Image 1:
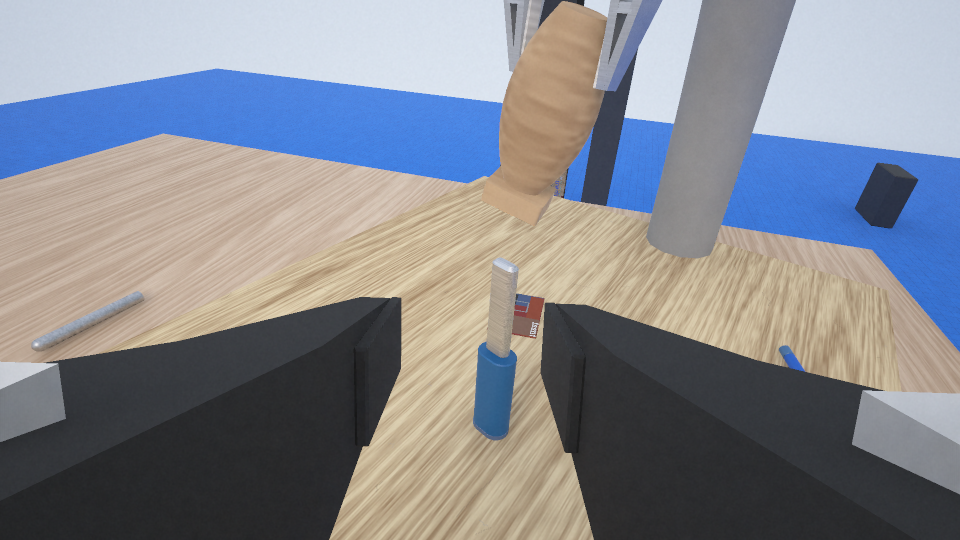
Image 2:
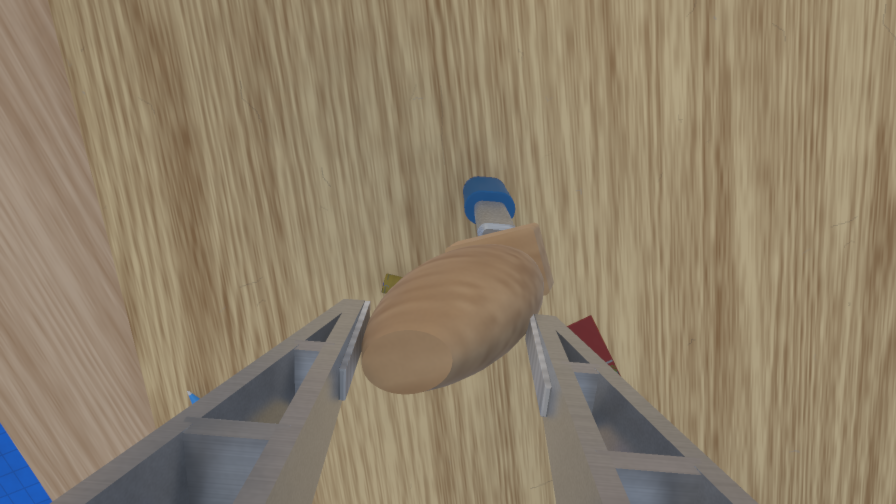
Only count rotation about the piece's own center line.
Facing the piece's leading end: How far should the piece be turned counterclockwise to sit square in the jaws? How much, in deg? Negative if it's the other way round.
+21

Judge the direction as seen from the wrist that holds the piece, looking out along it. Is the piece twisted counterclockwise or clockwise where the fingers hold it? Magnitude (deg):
21 deg counterclockwise

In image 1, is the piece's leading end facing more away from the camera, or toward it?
Away

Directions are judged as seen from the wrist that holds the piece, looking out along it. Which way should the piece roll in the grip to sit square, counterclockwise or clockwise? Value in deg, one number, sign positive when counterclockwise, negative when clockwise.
-21

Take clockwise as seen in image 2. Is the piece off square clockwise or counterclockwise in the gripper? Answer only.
Counterclockwise
